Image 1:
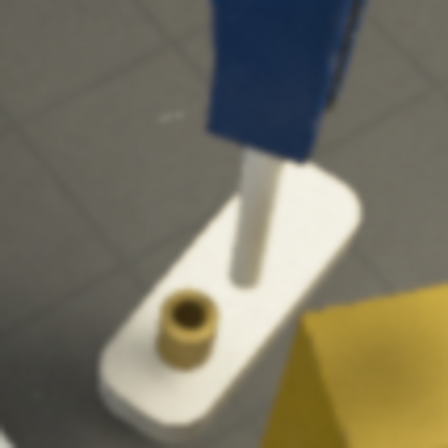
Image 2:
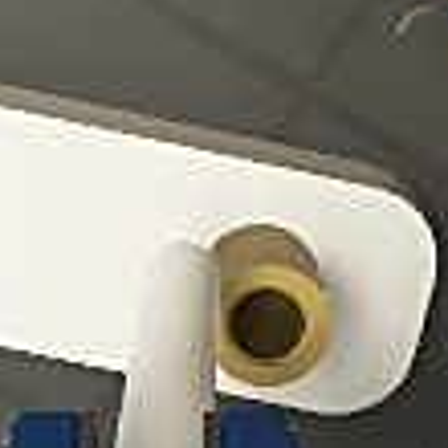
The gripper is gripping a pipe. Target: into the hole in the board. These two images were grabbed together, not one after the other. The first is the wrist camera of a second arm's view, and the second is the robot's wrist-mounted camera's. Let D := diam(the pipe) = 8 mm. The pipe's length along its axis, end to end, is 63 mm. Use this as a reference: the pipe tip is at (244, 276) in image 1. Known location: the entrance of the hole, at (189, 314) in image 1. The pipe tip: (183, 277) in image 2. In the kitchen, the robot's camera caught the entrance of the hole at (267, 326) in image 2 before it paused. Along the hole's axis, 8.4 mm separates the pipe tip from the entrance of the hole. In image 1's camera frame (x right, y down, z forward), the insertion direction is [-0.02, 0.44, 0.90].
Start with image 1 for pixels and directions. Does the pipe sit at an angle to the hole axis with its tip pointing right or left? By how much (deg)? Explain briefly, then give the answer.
Tip at (244, 276)
30 mm back along its center line: (259, 190)
If it were straight, that would be at (262, 199)
The difference has a component of 3.8 px left
At about 4.91 px/mm, that's 3.8 / 4.91 = 0.8 mm
Its rear end leans asin(0.8 / 30) = 2° that way, so its tip points right
So: 2 degrees right
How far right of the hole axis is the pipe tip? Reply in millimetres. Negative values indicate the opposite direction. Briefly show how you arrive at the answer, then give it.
Tip at (244, 276), hole at (189, 314)
Gap along the axis ≈ 8.4 mm
Pushed straight in, it lands at (240, 295)
Its miss has a component of 45.8 px right
Scale that way ≈ 4.39 px/mm
Offset = 45.8 / 4.39 = 10.4 mm
So: 10.4
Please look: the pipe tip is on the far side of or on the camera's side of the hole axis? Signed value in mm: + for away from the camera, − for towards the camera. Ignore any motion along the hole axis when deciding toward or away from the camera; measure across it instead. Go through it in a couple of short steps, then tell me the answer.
Image 1: tip at (244, 276), hole at (189, 314)
Image 2: tip at (183, 277), hole at (267, 326)
Let g be the gap along the axis, d the offset away from image 1's camera, and s the offset to the right in image 1
s ≈ 10.4 mm
In image 1 it looks 10.3 mm out along the axis: 0.51 g + 0.86 d - 0.03 s = 10.3
In image 2 it looks -7.7 mm across the axis (right is positive): -1.0 d - 0.04 s = -7.7
Solving: g = 8.5 mm, d = 7.3 mm
So: 7.3
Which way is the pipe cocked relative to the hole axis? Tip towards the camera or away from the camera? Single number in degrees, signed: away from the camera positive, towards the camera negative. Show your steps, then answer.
Tip at (244, 276)
30 mm back along its center line: (259, 190)
If it were straight, that would be at (262, 199)
The difference has a component of 8.4 px away from the camera
At about 4.03 px/mm, that's 8.4 / 4.03 = 2.1 mm
Its rear end leans asin(2.1 / 30) = 4° that way, so its tip points towards the camera
So: -4
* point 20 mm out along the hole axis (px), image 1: (197, 267)
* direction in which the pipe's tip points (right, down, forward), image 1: [-0.01, 0.50, 0.87]
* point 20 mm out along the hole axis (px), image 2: (280, 397)
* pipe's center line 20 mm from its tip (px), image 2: (174, 355)
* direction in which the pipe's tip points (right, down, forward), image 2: [0.07, -0.27, 0.96]
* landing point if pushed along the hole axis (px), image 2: (181, 251)
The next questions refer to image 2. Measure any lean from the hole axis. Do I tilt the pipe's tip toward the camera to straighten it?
No.
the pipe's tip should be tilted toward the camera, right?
no
